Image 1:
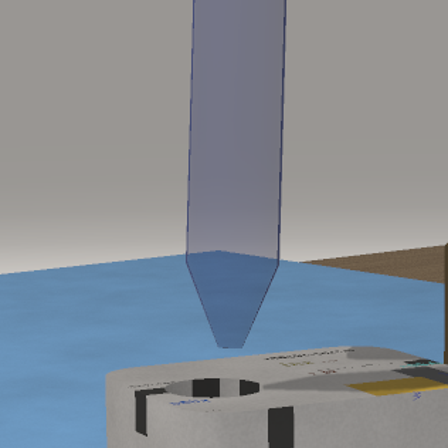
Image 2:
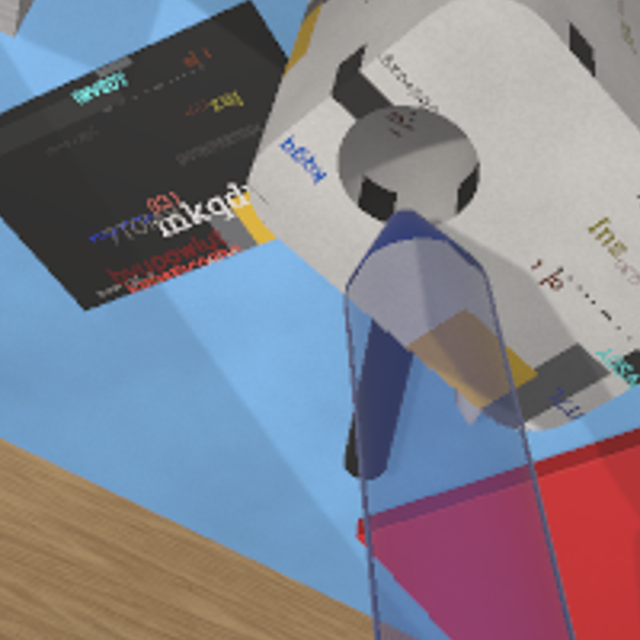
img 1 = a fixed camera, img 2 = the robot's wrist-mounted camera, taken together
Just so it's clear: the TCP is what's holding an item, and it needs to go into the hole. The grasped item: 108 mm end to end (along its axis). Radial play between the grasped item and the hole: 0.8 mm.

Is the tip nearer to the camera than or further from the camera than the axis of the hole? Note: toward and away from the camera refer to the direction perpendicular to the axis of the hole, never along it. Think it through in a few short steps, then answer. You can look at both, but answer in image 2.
Image 2: tip at (405, 223), hole at (408, 169)
Image 1: tip at (230, 348), hole at (214, 387)
Let g be the gap along the axis, d the offset away from image 2's camera, and s the offset to the right in image 2
s ≈ 0.8 mm
In image 2 it looks 8.4 mm out along the axis: 0.55 g + 0.83 d = 8.4
In image 1 it looks 9.1 mm out along the axis: 0.98 g - 0.08 d + 0.18 s = 9.1
Solving: g = 9.5 mm, d = 3.9 mm
Answer: Further

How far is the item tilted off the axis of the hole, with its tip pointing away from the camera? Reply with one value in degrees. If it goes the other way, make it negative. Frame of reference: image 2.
2

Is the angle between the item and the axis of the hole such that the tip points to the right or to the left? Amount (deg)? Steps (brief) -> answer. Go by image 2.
Tip at (405, 223)
50 mm back along its center line: (442, 446)
If it were straight, that would be at (369, 450)
The difference has a component of 71.1 px to the right
At about 7.8 px/mm, that's 71.1 / 7.8 = 9.1 mm
Its tail end leans asin(9.1 / 50) = 10° that way, so its tip points to the left
Answer: 10° left
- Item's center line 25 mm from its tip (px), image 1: (233, 240)
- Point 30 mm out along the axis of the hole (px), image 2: (389, 283)
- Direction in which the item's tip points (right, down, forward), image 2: [-0.16, -0.67, 0.72]
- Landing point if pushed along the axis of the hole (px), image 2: (410, 189)
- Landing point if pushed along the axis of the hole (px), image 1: (230, 388)

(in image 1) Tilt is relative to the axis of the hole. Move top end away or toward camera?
toward

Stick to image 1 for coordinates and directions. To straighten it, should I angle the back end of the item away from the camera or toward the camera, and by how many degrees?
Toward the camera, 10 degrees
